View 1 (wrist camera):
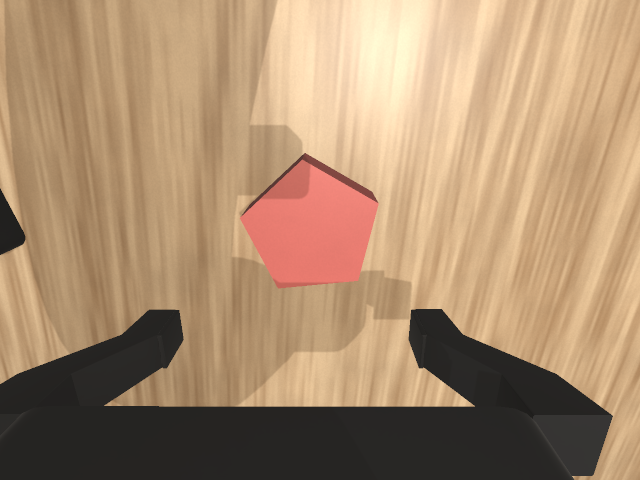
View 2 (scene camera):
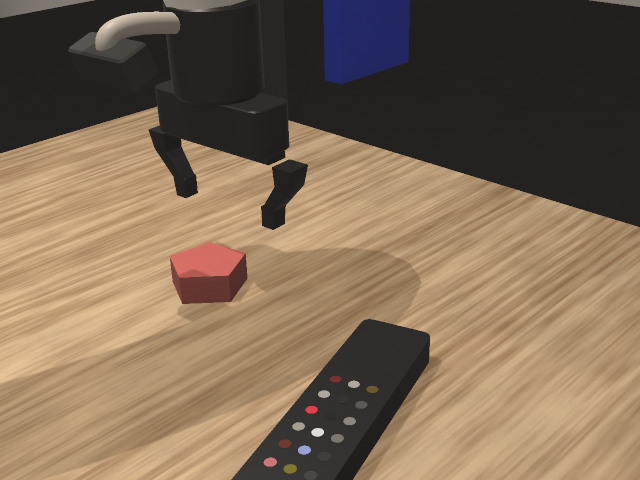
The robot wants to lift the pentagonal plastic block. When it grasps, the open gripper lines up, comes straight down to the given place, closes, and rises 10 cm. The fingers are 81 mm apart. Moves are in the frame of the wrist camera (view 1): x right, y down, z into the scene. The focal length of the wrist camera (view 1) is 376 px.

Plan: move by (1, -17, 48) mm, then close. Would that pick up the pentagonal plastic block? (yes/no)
yes
